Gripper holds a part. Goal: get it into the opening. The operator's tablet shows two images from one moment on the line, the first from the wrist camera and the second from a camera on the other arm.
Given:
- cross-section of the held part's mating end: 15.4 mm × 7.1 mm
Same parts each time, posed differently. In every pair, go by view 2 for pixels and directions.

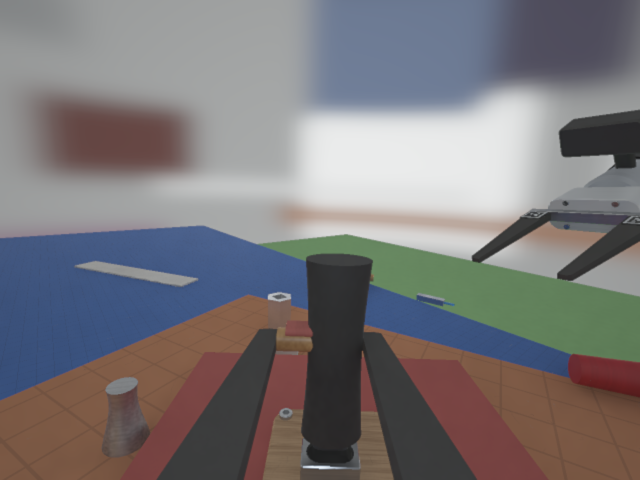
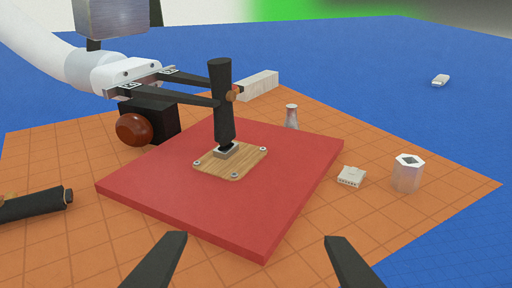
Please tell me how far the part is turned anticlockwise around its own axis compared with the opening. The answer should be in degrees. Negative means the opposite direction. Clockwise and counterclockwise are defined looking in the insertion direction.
0

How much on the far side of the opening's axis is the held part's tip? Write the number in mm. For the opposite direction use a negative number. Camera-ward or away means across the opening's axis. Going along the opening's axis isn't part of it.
0.0

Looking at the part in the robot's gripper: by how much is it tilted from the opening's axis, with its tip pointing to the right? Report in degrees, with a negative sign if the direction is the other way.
0

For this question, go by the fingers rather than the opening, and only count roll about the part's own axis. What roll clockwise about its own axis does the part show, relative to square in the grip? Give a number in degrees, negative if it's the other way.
0

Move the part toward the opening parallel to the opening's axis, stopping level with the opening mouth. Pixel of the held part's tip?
(226, 146)

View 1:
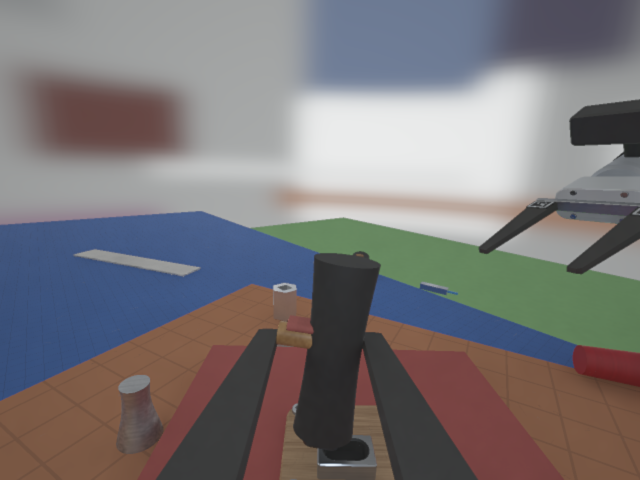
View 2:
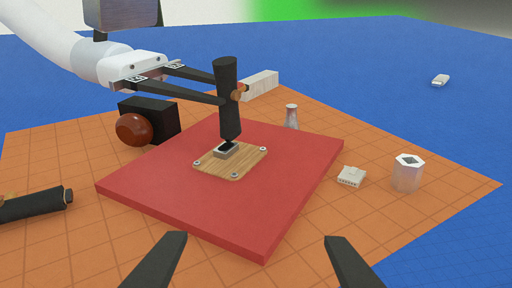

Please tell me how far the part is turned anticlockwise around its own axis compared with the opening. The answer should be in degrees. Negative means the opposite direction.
-5

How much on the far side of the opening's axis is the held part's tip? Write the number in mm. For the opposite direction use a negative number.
8.5

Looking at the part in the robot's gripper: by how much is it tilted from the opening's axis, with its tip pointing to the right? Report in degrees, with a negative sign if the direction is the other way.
1

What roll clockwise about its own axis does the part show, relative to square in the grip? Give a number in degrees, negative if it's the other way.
4

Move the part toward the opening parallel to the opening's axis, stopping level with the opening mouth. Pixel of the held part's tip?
(231, 141)

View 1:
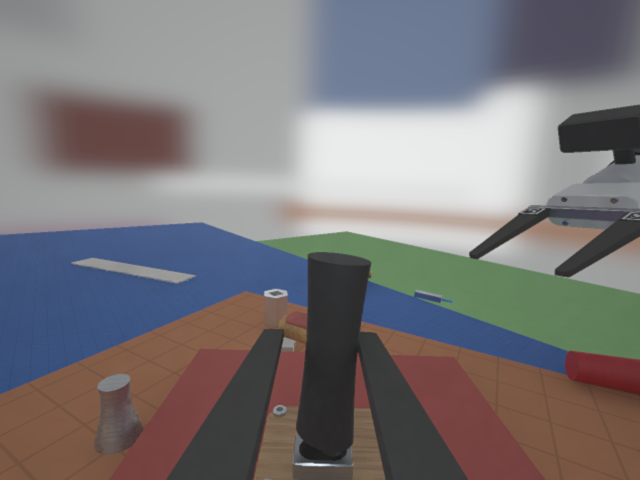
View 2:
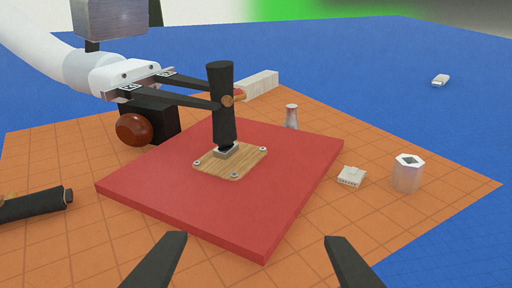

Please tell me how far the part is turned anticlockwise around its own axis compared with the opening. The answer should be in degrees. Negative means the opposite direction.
-28

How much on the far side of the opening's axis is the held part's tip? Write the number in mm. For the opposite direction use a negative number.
0.2

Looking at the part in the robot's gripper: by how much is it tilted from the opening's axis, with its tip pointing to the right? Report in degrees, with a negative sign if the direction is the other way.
0

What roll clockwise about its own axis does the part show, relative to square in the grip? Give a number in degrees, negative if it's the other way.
28

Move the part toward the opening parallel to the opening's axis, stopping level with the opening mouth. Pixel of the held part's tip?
(225, 146)

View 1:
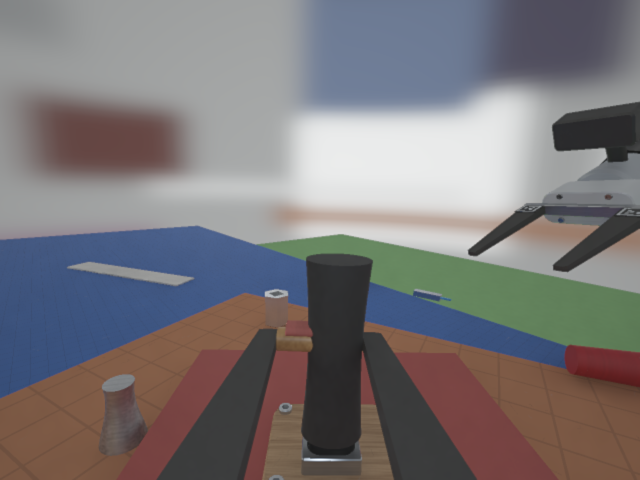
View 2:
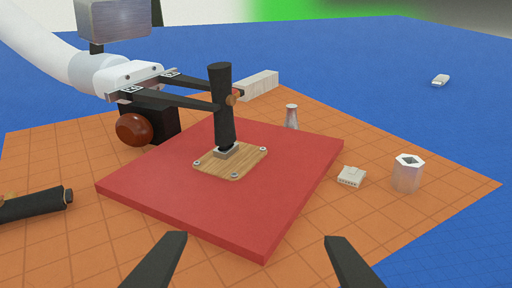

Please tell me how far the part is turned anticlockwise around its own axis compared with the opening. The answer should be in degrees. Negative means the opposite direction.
-1

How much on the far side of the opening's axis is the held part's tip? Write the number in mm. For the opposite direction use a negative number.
0.1

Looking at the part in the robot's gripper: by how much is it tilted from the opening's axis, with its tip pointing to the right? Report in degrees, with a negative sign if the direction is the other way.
0

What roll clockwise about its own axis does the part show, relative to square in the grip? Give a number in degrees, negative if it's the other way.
0

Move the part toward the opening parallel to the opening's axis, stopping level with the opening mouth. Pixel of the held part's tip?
(226, 146)

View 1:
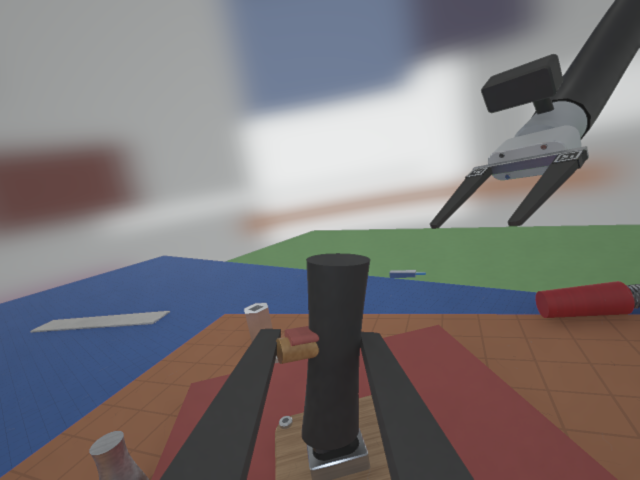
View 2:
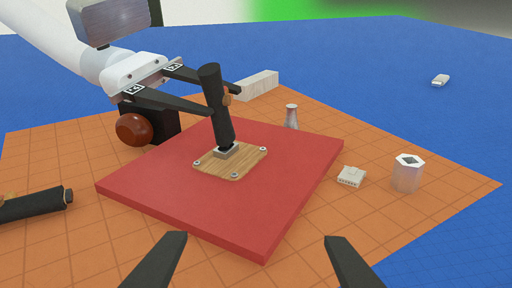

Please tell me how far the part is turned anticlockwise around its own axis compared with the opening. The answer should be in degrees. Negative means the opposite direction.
16

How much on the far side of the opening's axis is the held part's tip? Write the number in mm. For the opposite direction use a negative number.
1.6

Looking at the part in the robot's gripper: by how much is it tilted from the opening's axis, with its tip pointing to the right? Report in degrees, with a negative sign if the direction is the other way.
8

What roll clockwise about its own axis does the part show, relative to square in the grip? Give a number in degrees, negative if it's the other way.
-24

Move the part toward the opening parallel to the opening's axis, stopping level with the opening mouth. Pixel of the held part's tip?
(227, 145)
